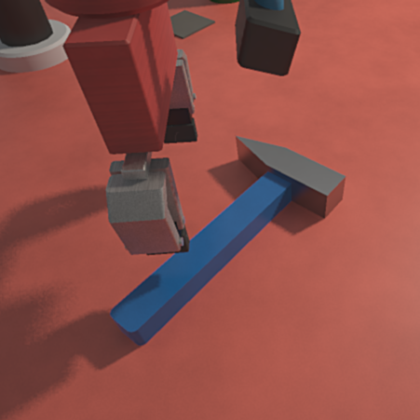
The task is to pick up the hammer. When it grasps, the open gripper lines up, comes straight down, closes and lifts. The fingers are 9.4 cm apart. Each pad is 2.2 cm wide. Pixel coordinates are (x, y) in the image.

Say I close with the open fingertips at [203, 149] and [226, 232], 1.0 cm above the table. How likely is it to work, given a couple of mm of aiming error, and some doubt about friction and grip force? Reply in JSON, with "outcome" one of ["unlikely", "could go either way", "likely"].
{"outcome": "unlikely"}
